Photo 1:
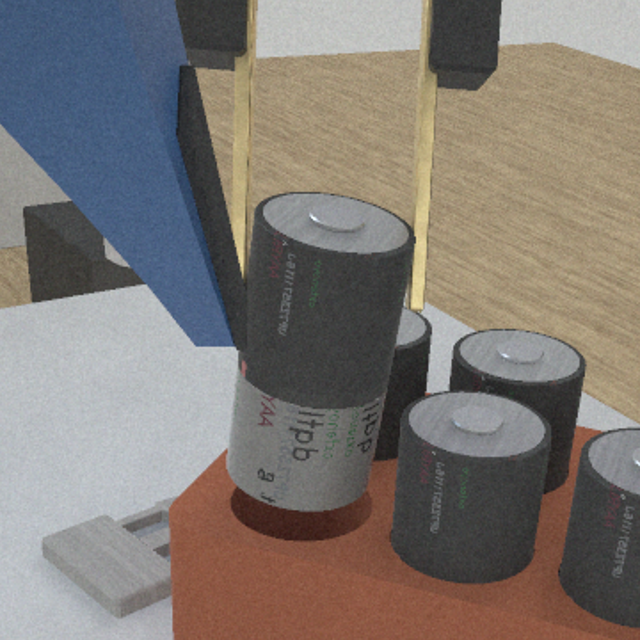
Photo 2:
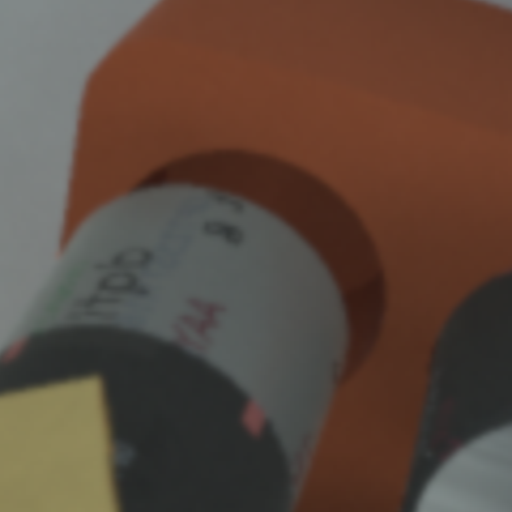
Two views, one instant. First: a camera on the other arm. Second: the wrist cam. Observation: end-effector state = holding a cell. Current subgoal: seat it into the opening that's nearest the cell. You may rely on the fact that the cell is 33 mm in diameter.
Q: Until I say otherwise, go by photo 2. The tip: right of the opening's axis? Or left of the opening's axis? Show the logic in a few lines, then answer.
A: Tip at (200, 317), opening at (241, 285)
Gap along the axis ≈ 10.0 mm
Pushed straight in, it lands at (220, 278)
Its miss has a component of 22.1 px left
Scale that way ≈ 8.71 px/mm
Offset = 22.1 / 8.71 = 2.5 mm
=> Left
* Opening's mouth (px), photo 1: (302, 502)
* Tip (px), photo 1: (298, 470)
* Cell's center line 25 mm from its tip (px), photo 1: (312, 376)
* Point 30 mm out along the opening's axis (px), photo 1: (306, 388)
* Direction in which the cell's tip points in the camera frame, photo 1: [-0.20, 0.82, 0.54]
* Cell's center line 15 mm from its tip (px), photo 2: (161, 396)
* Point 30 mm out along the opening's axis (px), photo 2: (177, 418)
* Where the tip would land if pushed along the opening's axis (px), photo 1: (297, 507)

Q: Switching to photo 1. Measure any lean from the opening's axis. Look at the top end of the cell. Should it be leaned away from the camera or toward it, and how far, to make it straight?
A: Away from the camera, 3 degrees
